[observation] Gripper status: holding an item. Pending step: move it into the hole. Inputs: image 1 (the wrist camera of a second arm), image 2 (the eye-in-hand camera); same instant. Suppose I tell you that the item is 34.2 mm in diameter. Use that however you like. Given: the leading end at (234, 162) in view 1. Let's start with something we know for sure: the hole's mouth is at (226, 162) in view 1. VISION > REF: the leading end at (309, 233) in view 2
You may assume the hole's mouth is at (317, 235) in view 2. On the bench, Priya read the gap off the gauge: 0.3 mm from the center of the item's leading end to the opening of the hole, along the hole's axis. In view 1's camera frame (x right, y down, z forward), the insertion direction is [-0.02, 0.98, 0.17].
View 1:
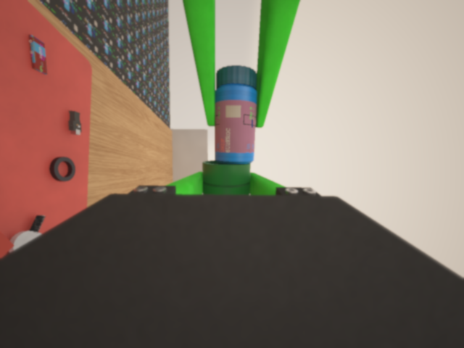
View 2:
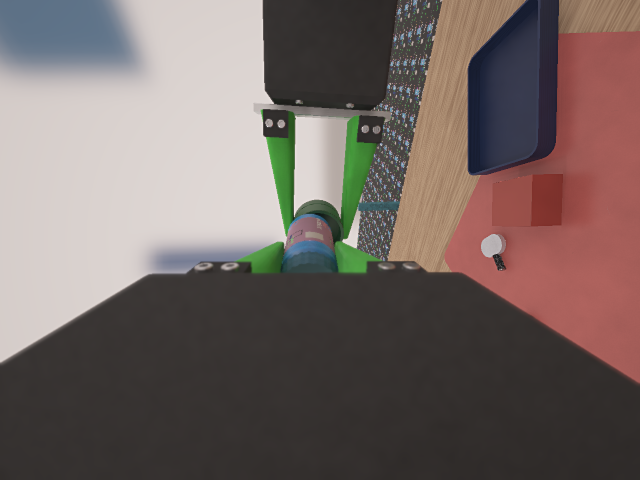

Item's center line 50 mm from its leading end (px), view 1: (235, 101)
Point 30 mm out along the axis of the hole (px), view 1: (227, 127)
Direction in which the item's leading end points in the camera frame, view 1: [-0.02, 0.99, 0.16]
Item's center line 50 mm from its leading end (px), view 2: (309, 267)
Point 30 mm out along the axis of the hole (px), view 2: (319, 253)
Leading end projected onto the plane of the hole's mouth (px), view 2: (309, 233)
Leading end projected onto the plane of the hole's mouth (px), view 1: (234, 162)

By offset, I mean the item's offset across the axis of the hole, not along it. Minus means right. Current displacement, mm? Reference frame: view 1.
-6.6 mm

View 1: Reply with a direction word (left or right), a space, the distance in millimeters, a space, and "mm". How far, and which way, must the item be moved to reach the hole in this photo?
left 6.6 mm

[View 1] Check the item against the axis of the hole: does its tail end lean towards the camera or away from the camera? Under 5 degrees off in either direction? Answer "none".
none
